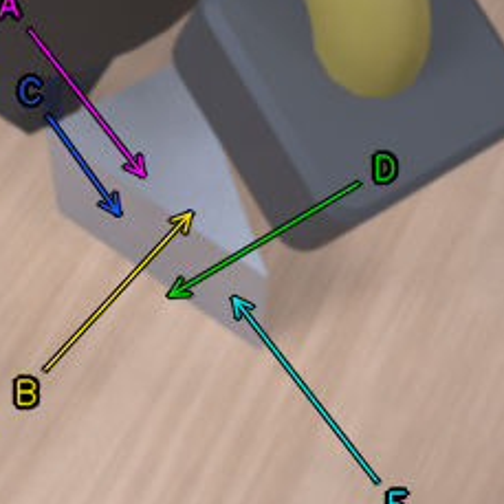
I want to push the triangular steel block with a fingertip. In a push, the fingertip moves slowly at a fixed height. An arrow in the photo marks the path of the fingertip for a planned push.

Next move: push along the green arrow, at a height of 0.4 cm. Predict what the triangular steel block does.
It slides, and turns clockwise by about 60° (seen from above).
